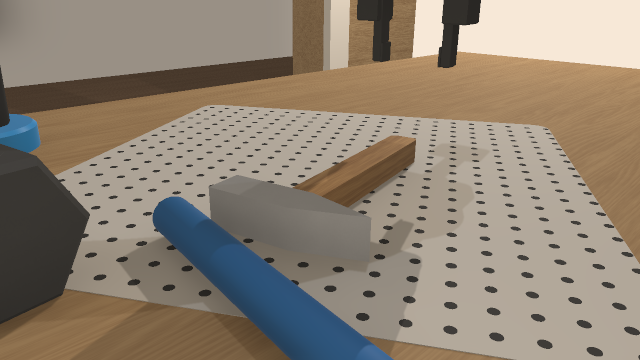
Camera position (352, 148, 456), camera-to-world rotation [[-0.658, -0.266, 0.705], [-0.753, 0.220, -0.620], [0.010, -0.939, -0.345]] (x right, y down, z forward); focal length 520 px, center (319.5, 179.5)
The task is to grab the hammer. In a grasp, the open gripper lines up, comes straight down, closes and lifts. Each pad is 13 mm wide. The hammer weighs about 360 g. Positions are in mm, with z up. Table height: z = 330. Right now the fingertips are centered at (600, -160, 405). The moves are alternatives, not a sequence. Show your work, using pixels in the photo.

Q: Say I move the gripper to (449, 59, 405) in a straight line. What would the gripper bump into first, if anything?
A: Path of the gripper's tip: (412, 63) to (330, 190)
Height above the table: 75 mm to 75 mm
Nothing is in the way.
Answer: Nothing

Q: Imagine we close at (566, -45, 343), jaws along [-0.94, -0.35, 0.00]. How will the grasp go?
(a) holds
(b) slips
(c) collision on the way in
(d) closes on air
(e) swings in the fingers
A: Open fingertips: (293, 185) and (359, 199)
Their height above the table: 13 mm
Way in: clear.
The fingers overlap it by 5 mm from their tips.
Width at the pads: 22 mm
Once gripped, the pads press on it about 5° from head-on.
Weight: about 360 g
Center of mass: (287, 209), 32 mm horizontally from the middle of where it's gripped
The pads can hold that.
Answer: a

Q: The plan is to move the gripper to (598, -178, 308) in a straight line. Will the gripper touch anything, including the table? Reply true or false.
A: Path of the gripper's tip: (412, 63) to (420, 182)
Height above the table: 75 mm to -22 mm
After 78 mm, a finger hits the table at (396, 151).
Answer: true
